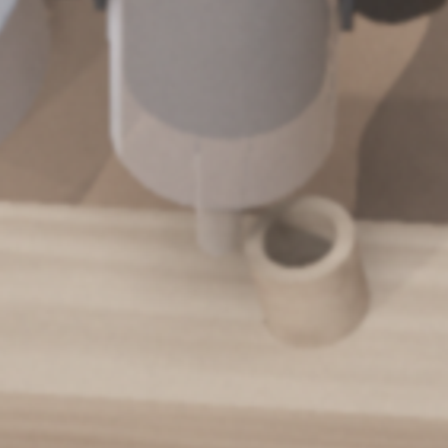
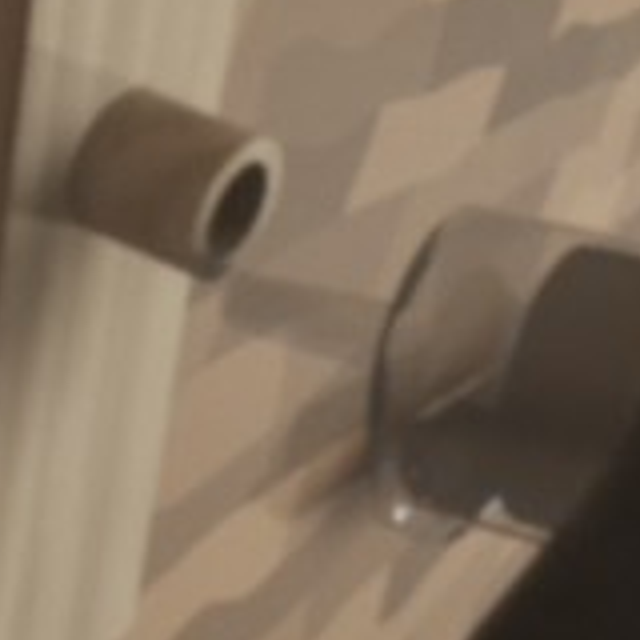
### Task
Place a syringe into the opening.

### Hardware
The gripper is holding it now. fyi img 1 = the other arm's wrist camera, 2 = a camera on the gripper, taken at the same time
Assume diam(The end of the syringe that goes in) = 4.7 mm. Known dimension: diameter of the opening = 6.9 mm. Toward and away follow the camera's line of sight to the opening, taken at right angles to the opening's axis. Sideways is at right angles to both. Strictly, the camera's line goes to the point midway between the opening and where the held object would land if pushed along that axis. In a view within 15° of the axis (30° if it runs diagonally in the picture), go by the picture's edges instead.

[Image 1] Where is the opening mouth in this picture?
(299, 238)
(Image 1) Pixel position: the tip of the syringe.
(219, 239)
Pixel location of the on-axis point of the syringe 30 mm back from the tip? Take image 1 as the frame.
(227, 10)
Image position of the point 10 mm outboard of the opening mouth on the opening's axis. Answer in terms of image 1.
(281, 166)
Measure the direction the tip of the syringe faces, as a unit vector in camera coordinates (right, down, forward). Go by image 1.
[-0.14, 0.70, 0.70]
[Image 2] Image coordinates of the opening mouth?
(237, 210)
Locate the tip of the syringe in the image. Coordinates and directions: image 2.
(236, 299)
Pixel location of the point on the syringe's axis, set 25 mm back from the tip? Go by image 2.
(576, 386)
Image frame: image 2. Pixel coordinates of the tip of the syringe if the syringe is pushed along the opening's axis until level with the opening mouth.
(230, 296)
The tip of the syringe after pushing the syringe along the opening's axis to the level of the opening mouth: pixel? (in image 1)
(220, 242)
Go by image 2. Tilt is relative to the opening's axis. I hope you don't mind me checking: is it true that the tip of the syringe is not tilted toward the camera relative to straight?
Yes
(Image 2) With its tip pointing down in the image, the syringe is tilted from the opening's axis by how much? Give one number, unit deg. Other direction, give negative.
9
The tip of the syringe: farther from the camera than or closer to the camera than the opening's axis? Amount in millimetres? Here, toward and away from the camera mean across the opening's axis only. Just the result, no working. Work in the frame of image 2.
Farther, 5 mm
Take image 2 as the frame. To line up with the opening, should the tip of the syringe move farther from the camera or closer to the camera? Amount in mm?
Closer, 5 mm
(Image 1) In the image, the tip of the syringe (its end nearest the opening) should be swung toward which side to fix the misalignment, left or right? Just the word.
right
